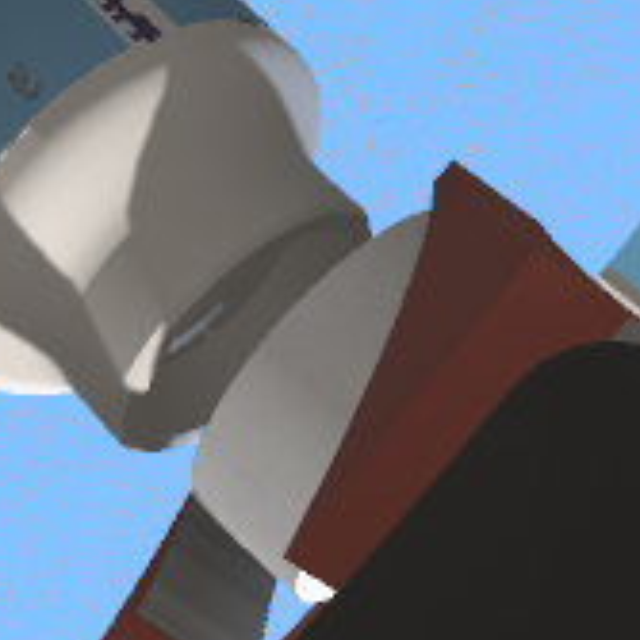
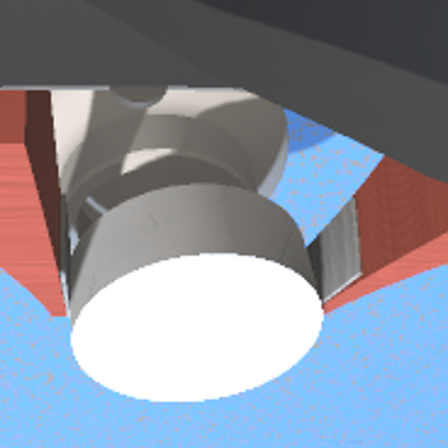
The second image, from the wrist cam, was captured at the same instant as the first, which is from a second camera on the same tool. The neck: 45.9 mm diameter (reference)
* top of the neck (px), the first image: (252, 337)
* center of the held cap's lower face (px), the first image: (338, 363)
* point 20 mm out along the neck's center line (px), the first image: (357, 439)
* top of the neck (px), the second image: (160, 226)
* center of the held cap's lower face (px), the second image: (188, 268)
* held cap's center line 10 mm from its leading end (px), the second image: (193, 304)
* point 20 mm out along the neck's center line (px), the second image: (164, 297)
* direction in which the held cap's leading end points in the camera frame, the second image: [-0.05, -0.80, 0.59]
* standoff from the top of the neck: 11.4 mm
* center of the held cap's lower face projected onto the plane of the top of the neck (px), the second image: (184, 229)
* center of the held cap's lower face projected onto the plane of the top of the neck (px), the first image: (279, 306)
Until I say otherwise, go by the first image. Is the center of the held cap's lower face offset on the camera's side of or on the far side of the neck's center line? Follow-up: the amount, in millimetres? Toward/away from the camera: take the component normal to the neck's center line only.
1.3 mm to the camera's side
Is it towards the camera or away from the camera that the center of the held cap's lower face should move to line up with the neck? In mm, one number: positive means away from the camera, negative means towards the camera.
+1.3
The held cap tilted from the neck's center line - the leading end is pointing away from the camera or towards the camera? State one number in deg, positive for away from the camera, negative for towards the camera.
+2
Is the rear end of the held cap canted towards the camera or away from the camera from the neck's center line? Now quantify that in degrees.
2 deg towards
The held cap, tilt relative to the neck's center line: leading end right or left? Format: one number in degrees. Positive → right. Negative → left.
-2
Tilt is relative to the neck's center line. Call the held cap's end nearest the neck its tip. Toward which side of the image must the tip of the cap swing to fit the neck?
Right
